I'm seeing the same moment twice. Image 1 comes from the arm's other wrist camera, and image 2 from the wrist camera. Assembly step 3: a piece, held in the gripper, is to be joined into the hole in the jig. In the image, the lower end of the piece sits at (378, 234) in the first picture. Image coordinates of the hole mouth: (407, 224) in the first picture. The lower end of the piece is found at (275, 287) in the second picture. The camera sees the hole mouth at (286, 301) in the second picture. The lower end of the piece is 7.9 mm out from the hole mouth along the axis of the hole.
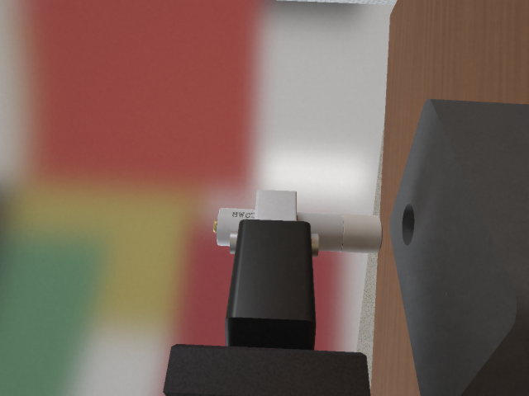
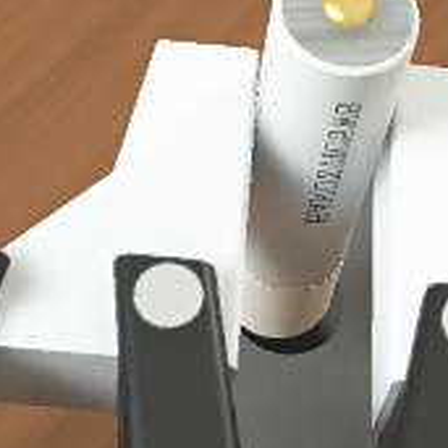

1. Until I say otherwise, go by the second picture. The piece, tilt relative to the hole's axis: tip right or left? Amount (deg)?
1° left
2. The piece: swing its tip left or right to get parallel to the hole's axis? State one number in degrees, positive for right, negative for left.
1
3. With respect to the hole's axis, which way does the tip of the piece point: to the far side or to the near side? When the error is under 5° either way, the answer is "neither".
neither
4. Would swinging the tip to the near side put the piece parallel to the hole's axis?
Yes
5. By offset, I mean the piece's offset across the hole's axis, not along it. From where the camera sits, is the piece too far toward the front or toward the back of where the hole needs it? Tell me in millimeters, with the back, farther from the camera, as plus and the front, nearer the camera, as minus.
-3.1 mm
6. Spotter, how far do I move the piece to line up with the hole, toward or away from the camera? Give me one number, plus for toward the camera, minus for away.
-3.1 mm
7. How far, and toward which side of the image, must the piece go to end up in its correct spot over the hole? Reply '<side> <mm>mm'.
right 1.3mm
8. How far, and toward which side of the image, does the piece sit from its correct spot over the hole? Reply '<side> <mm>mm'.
left 1.3mm
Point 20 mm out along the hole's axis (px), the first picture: (334, 218)
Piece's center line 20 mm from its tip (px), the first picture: (305, 230)
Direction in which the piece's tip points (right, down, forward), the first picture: [1.00, 0.05, -0.03]
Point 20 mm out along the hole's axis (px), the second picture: (310, 195)
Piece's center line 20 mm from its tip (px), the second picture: (303, 181)
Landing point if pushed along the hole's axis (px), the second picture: (267, 326)
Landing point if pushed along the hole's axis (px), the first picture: (407, 236)
